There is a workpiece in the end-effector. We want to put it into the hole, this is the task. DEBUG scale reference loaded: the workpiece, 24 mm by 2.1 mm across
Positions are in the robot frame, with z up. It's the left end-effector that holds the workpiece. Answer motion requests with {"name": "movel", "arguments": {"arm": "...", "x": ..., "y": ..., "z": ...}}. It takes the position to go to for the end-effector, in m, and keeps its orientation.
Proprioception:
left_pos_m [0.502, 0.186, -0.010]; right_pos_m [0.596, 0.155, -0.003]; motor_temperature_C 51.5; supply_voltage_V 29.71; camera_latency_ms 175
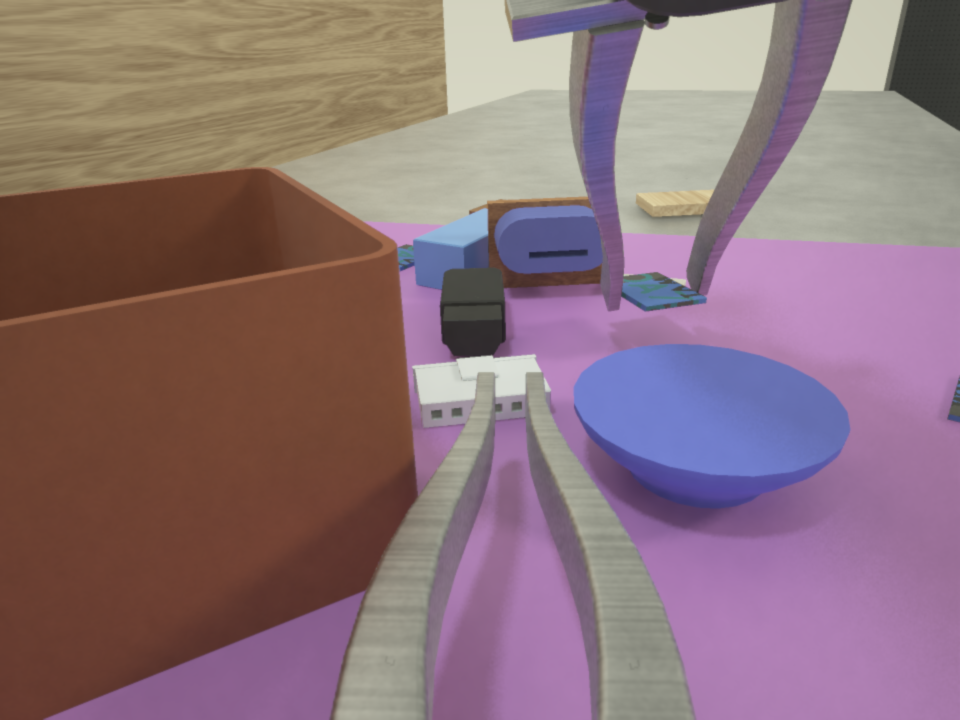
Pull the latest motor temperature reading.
51.5 C
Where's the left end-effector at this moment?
[0.502, 0.186, -0.010]
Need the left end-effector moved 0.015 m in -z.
{"name": "movel", "arguments": {"arm": "left", "x": 0.502, "y": 0.186, "z": -0.025}}
